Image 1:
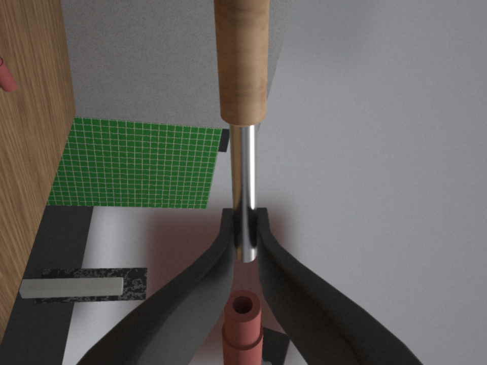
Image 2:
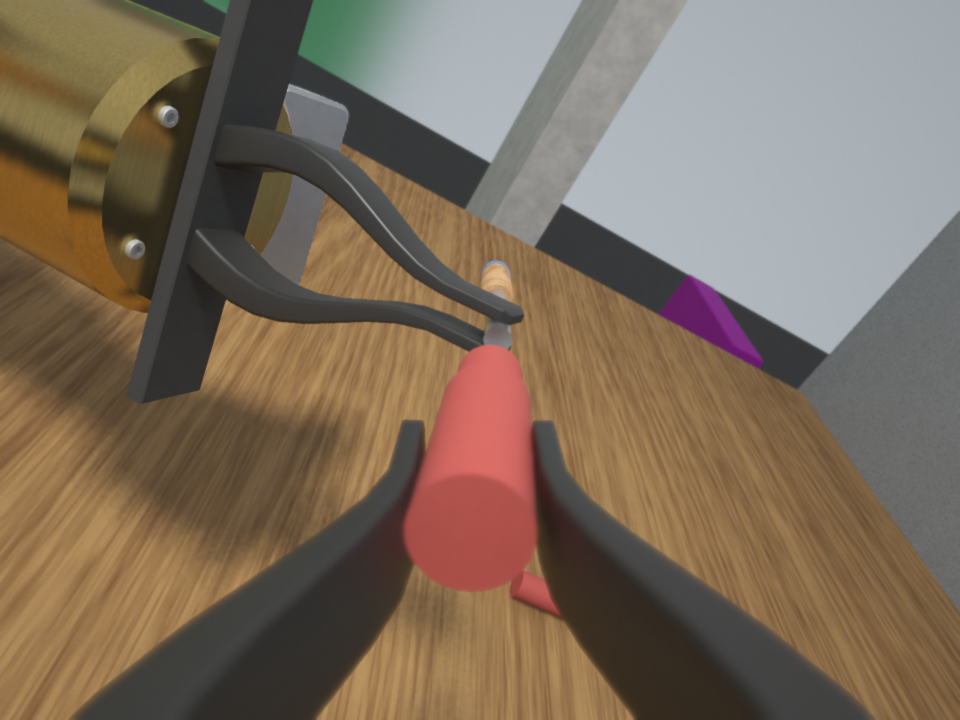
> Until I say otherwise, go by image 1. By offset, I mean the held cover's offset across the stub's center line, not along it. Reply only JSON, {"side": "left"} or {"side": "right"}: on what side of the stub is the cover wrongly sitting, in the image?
{"side": "left"}
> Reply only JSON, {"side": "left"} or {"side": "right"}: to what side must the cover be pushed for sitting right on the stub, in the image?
{"side": "right"}
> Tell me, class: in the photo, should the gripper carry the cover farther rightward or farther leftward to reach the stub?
It should carry it farther rightward.
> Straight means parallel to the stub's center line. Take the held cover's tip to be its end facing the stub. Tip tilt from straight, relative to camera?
1.8° away from the camera.
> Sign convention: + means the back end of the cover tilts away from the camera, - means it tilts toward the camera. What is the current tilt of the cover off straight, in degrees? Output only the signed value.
-1.8
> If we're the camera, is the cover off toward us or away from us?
toward us
